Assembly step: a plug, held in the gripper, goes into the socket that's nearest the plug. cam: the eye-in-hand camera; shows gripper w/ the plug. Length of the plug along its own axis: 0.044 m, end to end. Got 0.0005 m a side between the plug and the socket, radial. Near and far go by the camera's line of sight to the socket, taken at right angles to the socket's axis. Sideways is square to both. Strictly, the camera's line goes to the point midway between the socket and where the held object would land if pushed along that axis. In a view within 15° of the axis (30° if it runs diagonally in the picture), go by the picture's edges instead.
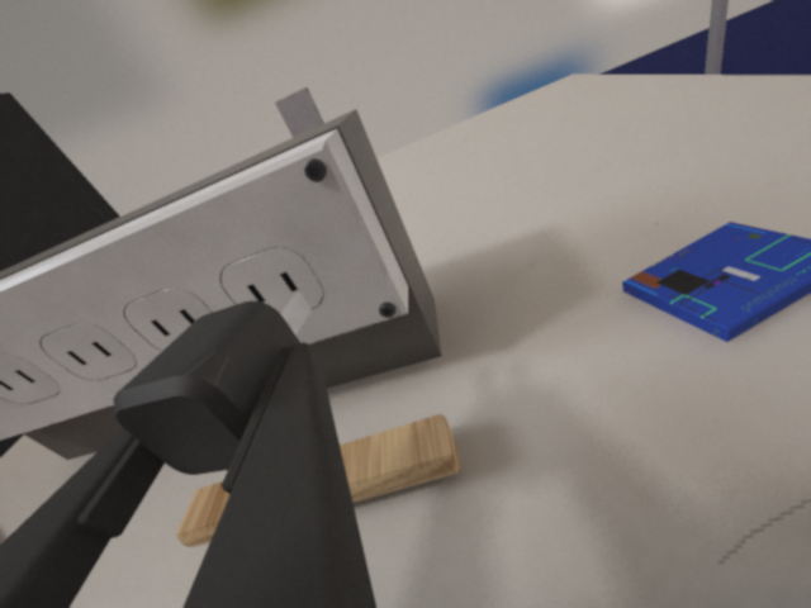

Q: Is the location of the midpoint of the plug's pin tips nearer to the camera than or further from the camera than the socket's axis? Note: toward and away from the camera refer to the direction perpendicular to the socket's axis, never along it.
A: Nearer
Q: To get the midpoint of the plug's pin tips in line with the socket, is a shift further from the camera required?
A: Yes
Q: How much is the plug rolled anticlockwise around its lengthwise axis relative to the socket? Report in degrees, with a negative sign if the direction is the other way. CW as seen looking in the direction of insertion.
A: 1
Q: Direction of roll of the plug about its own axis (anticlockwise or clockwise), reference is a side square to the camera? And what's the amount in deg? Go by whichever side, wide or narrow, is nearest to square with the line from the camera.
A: Clockwise, 29°
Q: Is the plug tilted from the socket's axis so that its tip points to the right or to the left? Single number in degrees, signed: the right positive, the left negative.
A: 7
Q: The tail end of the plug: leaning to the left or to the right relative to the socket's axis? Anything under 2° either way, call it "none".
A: Left
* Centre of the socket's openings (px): (272, 288)
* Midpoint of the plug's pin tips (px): (285, 306)
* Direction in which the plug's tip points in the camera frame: [0.11, -0.53, 0.84]
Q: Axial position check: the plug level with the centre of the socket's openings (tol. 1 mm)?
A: No
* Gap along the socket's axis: 16.6 mm
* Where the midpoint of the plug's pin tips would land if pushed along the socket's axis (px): (300, 277)
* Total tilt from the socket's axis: 7°
